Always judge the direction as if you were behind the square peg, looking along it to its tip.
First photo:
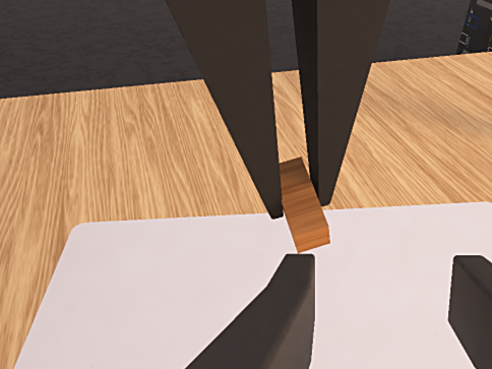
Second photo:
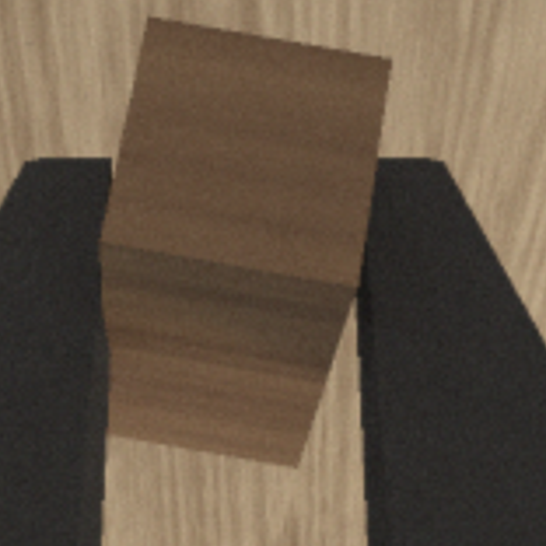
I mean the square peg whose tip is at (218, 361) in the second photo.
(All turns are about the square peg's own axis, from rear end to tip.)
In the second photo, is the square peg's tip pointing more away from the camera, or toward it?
away

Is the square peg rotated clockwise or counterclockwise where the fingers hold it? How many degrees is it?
clockwise, 10°

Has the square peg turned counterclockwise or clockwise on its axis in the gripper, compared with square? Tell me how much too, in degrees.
clockwise, 10°
